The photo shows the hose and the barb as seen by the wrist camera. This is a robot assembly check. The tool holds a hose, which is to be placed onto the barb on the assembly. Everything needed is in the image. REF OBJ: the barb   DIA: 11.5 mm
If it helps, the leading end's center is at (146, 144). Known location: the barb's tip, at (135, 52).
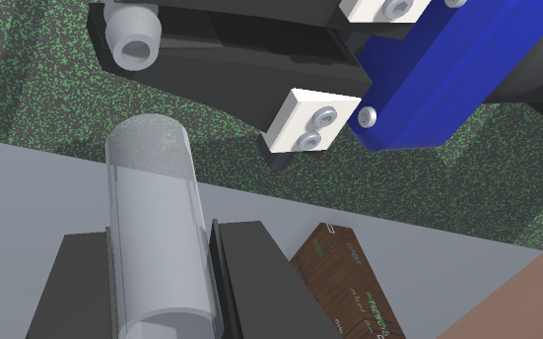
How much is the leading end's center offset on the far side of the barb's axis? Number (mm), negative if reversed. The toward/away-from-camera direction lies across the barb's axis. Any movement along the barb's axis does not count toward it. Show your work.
Leading end at (146, 144), barb at (135, 52)
Gap along the axis ≈ 26.5 mm
Pushed straight on, it lands at (135, 44)
Its miss has a component of 8.0 px towards the camera
Scale that way ≈ 4.15 px/mm
Offset = 8.0 / 4.15 = 1.9 mm
Answer: -1.9

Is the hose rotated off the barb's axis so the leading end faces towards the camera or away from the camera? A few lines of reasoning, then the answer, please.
Leading end at (146, 144)
30 mm back along its center line: (165, 293)
If it were straight, that would be at (164, 298)
The difference has a component of 5.2 px towards the camera
At about 3.49 px/mm, that's 5.2 / 3.49 = 1.5 mm
Its back end leans asin(1.5 / 30) = 3° that way, so its leading end points away from the camera
Answer: Away

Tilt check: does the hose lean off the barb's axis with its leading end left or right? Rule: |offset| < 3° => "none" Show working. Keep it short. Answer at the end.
Leading end at (146, 144)
30 mm back along its center line: (165, 293)
If it were straight, that would be at (164, 298)
The difference has a component of 1.5 px right
At about 7.13 px/mm, that's 1.5 / 7.13 = 0.2 mm
Its back end leans asin(0.2 / 30) = 0° that way
Answer: none
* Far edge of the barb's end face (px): (137, 70)
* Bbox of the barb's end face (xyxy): [113, 33, 158, 70]
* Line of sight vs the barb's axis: 39°
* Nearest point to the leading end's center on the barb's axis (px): (147, 152)
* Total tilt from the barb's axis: 3°
